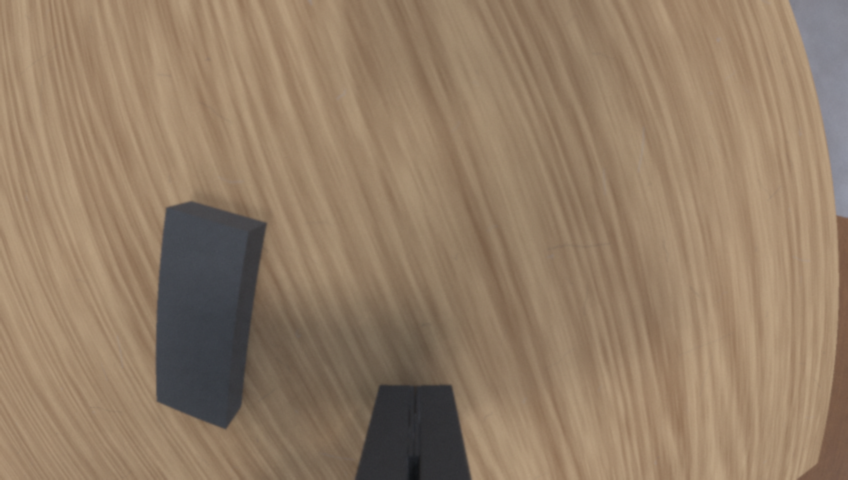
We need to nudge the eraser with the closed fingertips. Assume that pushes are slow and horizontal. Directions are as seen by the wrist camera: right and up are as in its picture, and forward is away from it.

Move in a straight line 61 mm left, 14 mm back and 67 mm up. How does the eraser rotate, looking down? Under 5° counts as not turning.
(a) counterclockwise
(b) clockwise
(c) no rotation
a
